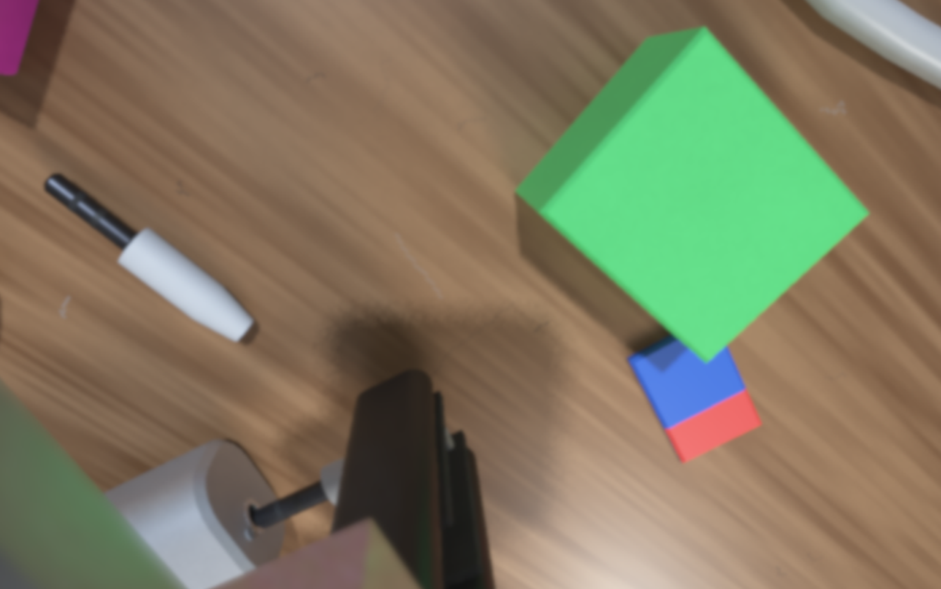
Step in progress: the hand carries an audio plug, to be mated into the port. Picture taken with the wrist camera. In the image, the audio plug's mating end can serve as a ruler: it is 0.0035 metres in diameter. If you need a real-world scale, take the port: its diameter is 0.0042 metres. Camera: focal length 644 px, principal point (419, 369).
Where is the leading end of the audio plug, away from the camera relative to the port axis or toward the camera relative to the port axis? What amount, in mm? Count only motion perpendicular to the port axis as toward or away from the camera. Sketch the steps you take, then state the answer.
Leading end at (258, 520), port at (255, 515)
Gap along the axis ≈ 1.2 mm
Pushed straight in, it lands at (252, 522)
Its miss has a component of 5.4 px toward the camera
Scale that way ≈ 2.94 px/mm
Offset = 5.4 / 2.94 = 1.8 mm
=> toward, 1.8 mm
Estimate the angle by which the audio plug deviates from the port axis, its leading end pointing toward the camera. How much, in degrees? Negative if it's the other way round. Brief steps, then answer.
If it were straight, the audio plug would be seen about 63° from end-on
It's seen about 61° from end-on
Its tail end leans 63 - 61 = 2° toward the camera, so its leading end points away from the camera
=> -2
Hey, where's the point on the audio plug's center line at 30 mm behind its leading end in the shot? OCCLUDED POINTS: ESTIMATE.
(421, 445)
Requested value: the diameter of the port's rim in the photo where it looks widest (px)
25 px
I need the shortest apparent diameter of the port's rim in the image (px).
12 px
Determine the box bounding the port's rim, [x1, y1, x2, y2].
[247, 503, 262, 527]
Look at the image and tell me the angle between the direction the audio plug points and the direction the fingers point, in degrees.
90°
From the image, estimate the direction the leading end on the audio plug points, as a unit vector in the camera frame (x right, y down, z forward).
[-0.88, 0.43, 0.19]
